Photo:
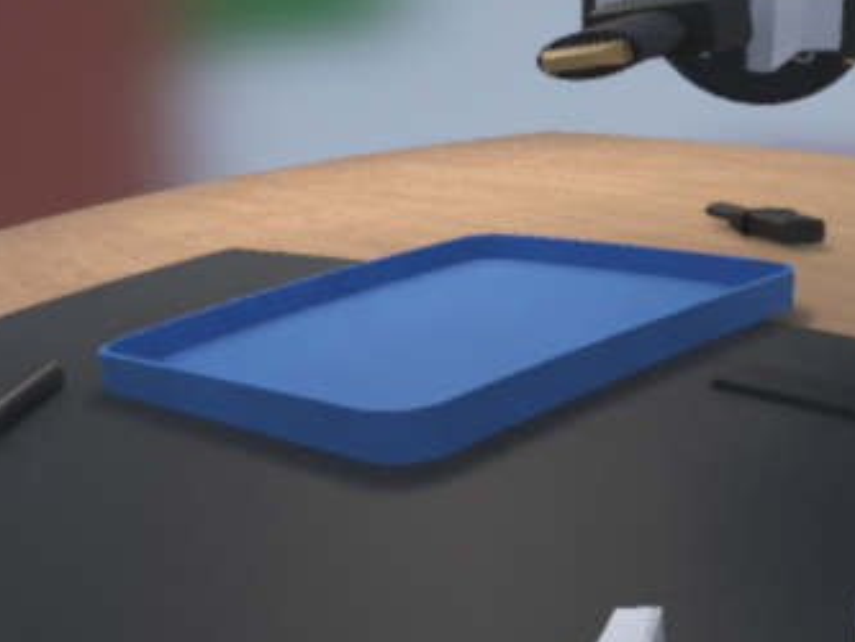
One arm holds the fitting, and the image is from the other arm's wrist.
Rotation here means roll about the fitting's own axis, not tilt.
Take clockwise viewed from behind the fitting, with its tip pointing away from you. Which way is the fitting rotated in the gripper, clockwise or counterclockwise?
Clockwise

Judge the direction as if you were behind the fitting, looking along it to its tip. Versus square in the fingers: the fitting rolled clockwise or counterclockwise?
Clockwise

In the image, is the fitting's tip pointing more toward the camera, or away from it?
Toward

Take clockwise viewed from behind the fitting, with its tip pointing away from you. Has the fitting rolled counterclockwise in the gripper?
No
